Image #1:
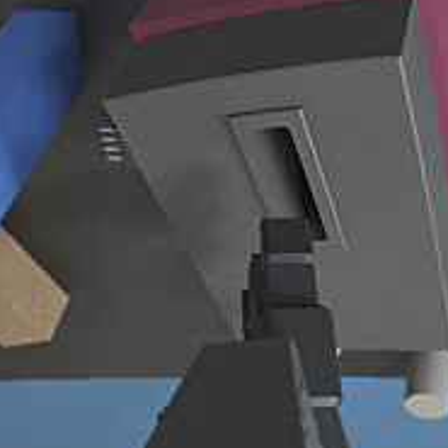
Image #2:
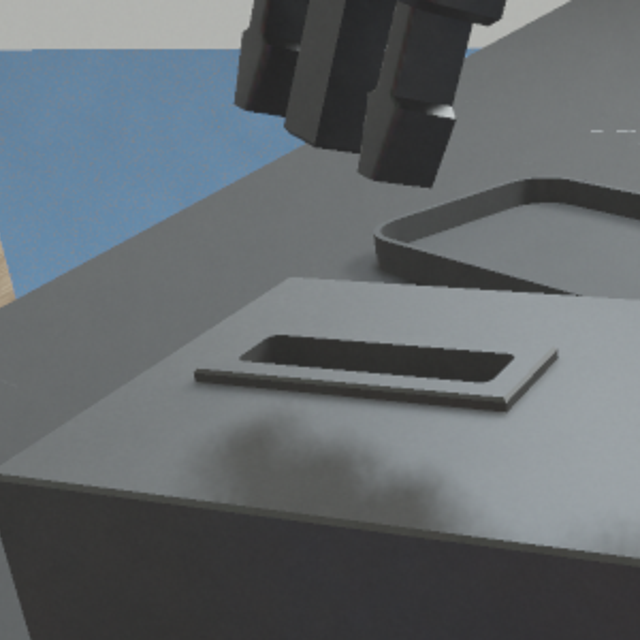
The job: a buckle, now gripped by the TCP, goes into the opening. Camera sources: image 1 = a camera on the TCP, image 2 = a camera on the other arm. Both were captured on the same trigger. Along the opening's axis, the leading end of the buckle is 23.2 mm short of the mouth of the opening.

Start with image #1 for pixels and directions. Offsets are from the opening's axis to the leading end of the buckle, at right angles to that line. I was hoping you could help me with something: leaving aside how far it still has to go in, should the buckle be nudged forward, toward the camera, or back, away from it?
back

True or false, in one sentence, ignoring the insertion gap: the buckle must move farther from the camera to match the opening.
True, it must move farther from the camera.

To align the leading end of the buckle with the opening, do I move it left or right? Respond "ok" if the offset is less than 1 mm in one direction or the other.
ok

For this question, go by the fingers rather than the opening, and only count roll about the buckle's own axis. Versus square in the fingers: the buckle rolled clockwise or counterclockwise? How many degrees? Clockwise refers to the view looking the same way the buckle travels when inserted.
24° clockwise

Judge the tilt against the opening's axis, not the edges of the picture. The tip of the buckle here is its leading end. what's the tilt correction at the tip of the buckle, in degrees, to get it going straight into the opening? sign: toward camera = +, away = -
-8°

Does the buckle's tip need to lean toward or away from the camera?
It needs to lean away from the camera.

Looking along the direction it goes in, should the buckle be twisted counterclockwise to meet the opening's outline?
Yes.

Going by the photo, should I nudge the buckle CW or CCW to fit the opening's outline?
Nudge it 28° CCW.

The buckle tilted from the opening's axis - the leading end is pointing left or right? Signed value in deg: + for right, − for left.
-19

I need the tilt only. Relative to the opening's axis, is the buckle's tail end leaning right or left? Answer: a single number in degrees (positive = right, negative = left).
19

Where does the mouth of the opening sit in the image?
(291, 188)

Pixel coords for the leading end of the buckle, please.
(271, 260)

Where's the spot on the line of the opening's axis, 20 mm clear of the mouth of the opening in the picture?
(268, 260)

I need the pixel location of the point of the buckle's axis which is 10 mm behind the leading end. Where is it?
(276, 310)

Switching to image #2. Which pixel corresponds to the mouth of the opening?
(374, 357)

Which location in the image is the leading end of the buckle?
(329, 144)

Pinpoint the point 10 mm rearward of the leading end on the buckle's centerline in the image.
(349, 49)

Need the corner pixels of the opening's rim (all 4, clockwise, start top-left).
(234, 360), (272, 334), (518, 354), (489, 383)

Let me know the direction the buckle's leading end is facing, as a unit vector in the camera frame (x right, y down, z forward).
[-0.28, 0.89, 0.36]

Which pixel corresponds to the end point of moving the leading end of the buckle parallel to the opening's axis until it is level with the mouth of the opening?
(358, 347)

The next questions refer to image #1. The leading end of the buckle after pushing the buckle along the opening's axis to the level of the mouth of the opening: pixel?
(298, 175)

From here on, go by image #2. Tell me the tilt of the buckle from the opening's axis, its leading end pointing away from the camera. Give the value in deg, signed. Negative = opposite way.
-3

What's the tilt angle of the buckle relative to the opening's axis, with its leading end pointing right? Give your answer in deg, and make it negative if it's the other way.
-21

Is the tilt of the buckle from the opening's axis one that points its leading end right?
no

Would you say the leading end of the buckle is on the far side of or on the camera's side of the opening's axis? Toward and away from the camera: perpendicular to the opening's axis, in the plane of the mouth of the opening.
far side
